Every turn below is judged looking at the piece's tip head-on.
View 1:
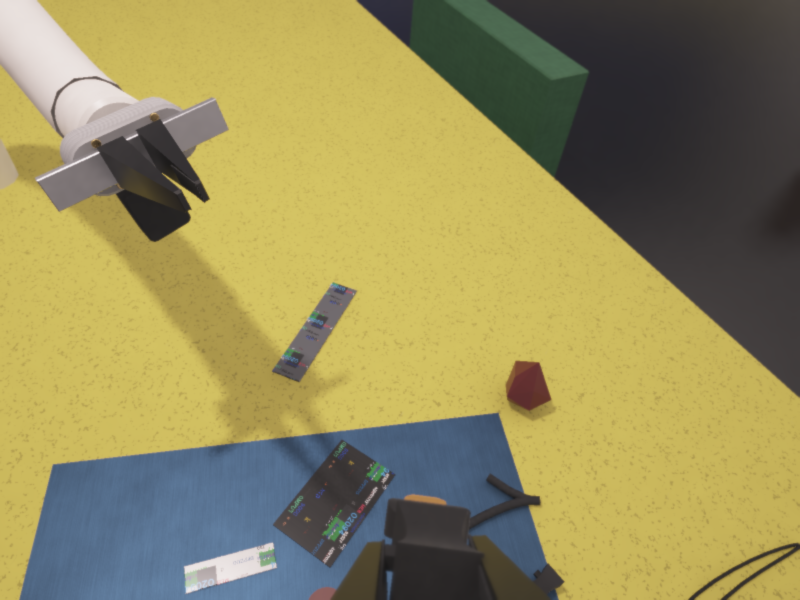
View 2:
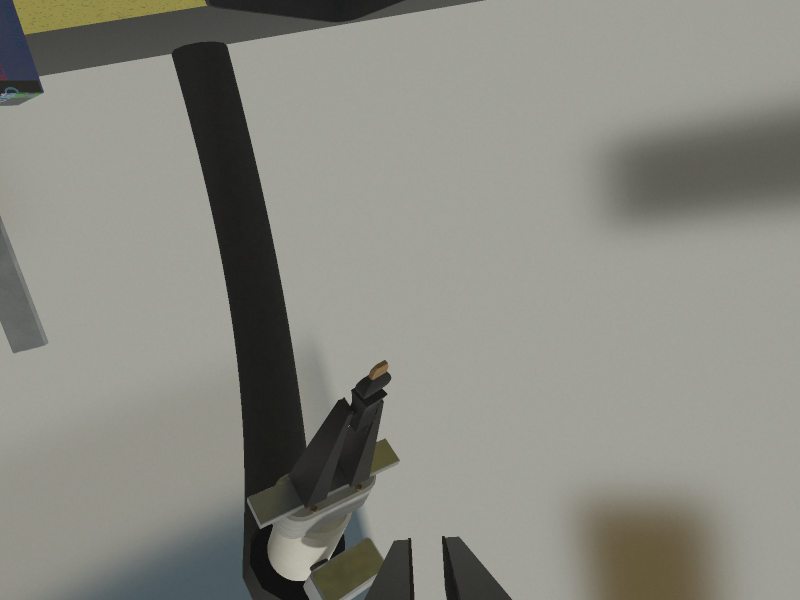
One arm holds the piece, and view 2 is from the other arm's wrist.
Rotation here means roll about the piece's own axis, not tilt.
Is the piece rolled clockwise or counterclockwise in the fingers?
Counterclockwise
